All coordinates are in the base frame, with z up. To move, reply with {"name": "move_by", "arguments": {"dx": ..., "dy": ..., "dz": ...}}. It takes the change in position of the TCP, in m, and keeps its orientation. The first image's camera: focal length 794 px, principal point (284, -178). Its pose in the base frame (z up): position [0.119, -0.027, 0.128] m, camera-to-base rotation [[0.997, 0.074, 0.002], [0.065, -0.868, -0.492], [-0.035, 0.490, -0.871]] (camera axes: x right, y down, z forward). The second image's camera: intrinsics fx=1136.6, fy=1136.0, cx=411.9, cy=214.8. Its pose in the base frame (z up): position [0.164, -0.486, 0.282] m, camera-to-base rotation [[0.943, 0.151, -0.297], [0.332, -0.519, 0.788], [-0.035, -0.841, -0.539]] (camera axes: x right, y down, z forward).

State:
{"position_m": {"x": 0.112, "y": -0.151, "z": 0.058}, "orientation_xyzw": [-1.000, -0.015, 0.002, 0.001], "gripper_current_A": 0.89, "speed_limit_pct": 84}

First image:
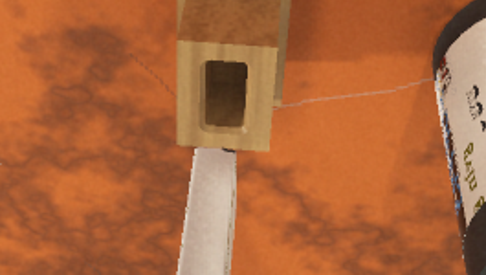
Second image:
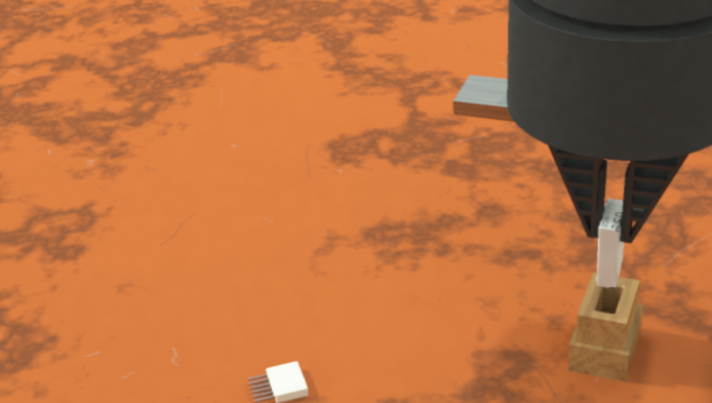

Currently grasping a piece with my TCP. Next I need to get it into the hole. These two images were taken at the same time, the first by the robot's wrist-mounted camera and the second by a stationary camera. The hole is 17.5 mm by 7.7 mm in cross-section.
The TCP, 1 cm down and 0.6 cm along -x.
{"name": "move_by", "arguments": {"dx": -0.006, "dy": 0.000, "dz": -0.010}}
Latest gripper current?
0.89 A
